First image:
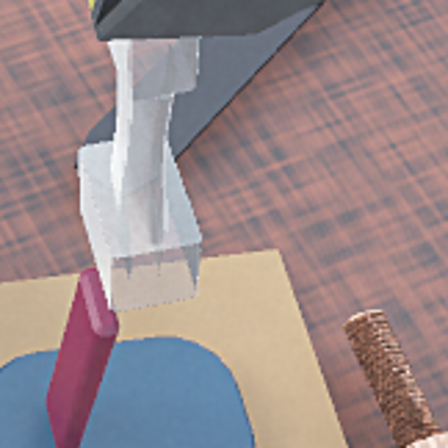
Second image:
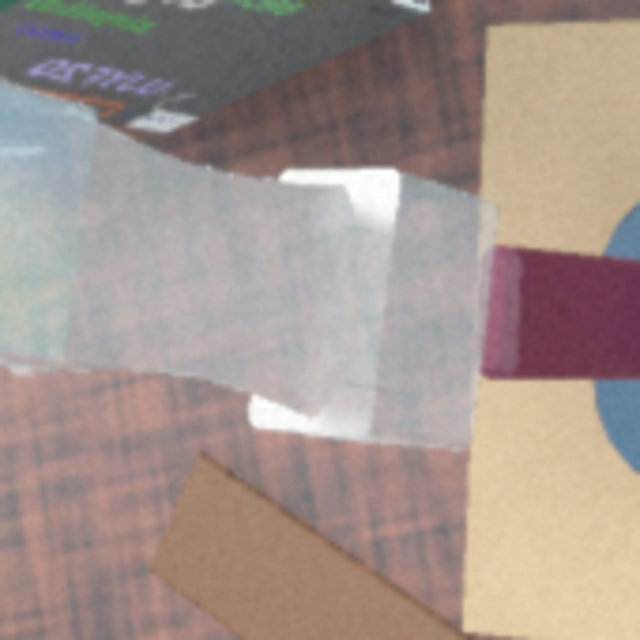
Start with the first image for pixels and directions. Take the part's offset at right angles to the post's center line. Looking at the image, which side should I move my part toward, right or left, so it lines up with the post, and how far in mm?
Left, 2.8 mm
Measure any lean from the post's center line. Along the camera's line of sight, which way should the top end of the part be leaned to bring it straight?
Toward the camera
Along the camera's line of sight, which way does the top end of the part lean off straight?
Away from the camera
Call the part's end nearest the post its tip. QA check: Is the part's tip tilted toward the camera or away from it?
The tip is tilted 2° toward the camera.
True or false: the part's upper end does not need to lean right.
false
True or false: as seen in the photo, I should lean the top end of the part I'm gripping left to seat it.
False
